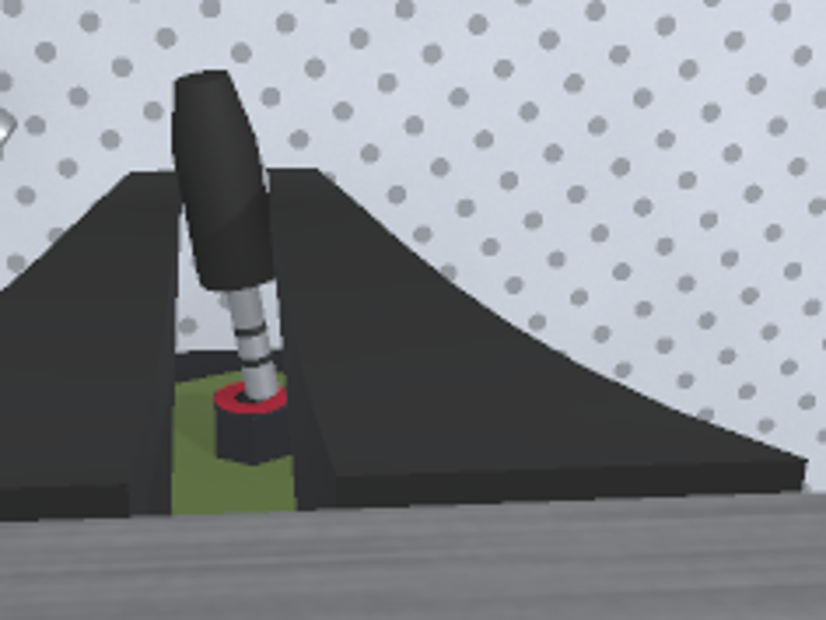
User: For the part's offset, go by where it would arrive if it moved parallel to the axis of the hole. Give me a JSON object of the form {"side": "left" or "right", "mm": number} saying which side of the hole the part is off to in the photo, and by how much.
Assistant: {"side": "right", "mm": 1.3}

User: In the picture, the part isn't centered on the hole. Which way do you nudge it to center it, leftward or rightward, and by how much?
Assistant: Leftward, 1.3 mm

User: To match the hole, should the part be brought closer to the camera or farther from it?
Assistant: Farther

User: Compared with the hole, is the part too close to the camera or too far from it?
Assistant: Too close

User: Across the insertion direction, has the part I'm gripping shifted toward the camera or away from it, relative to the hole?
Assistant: It has shifted toward the camera.

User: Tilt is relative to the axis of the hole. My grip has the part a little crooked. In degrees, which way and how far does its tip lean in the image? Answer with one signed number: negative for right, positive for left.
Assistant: -9°

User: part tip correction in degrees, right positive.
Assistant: -9

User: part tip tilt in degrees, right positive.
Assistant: 9
